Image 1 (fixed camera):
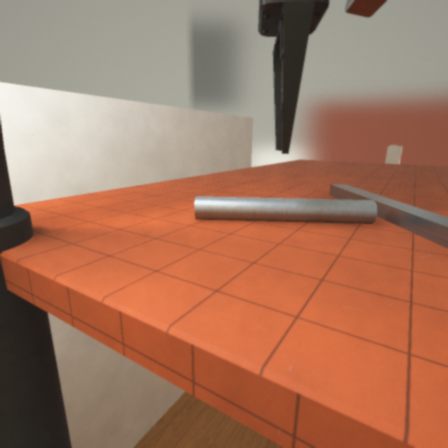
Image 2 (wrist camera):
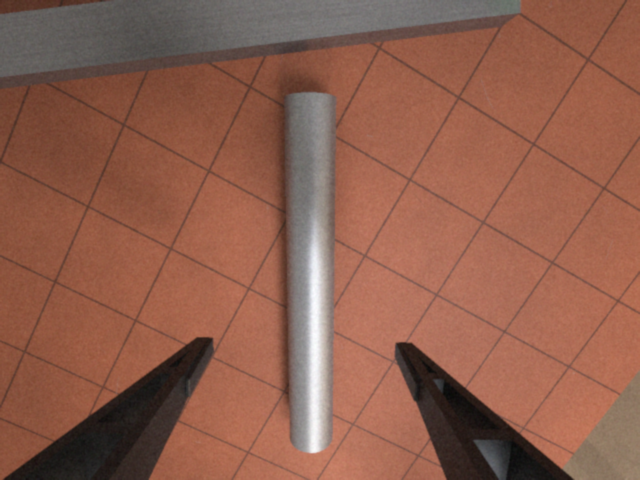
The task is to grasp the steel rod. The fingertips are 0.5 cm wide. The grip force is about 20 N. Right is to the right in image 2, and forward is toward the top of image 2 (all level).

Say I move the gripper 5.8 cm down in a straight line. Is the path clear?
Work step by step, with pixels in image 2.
Path of the gripper's tip: (304, 346) to (306, 289)
Height above the table: 6.6 cm to 0.8 cm
Nothing is in the way.
Answer: Yes.
